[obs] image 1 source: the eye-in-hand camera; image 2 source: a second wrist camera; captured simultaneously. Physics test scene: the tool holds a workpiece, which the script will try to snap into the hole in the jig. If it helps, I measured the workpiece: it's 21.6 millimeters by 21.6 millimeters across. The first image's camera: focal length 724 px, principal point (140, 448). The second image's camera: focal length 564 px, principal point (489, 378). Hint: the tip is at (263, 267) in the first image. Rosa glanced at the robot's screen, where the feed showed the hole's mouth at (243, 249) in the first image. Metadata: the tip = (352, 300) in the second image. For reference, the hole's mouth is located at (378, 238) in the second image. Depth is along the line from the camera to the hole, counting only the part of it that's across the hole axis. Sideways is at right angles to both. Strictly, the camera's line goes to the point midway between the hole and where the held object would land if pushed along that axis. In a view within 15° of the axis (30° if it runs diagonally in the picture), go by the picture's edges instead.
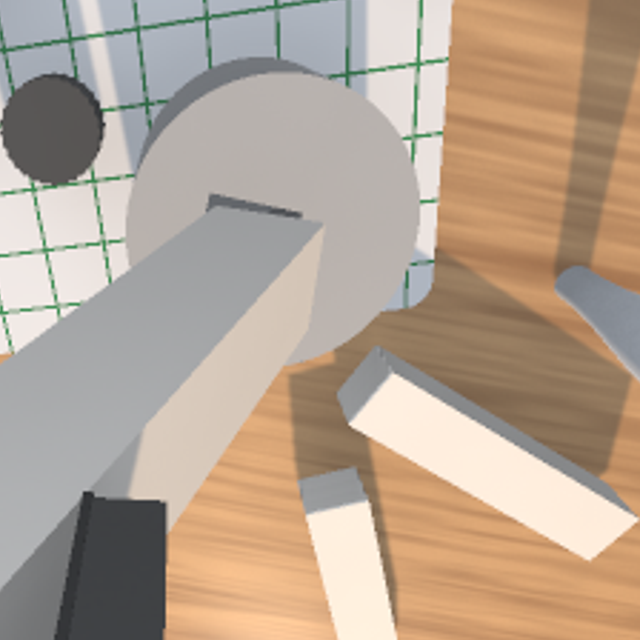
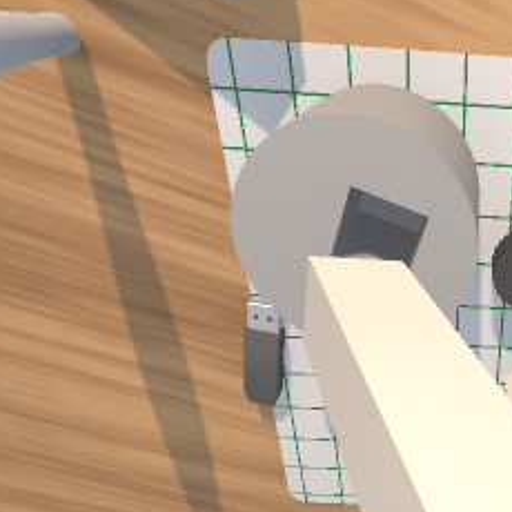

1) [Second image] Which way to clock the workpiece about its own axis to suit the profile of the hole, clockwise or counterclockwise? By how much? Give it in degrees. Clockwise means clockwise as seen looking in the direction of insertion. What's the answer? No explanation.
clockwise, 9.4 deg
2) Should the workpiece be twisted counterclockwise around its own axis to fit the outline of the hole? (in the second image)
no
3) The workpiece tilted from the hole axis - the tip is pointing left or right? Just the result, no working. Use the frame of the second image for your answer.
left
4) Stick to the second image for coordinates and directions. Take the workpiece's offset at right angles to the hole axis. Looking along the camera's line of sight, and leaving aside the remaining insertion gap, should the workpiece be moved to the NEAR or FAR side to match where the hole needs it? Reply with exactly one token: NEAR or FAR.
NEAR
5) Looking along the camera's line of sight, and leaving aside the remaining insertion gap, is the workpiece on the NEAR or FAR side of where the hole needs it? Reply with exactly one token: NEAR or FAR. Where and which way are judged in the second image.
FAR
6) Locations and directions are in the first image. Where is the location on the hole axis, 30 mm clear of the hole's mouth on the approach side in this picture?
(255, 292)
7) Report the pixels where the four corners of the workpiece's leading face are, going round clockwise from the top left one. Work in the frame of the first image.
(219, 208), (323, 224), (306, 325), (211, 305)
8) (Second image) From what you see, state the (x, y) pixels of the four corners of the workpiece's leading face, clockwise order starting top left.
(310, 257), (399, 262), (388, 337), (305, 338)
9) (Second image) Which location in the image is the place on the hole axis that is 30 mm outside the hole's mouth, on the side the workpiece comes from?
(358, 284)
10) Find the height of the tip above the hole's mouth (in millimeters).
29.4 mm
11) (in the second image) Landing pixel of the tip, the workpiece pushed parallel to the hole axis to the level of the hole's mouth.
(372, 253)
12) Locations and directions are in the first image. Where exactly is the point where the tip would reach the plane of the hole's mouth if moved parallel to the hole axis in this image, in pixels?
(251, 228)
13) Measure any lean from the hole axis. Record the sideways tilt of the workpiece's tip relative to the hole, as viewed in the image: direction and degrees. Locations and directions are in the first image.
Right, 23.2°
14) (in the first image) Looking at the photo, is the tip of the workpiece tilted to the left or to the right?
To the right.
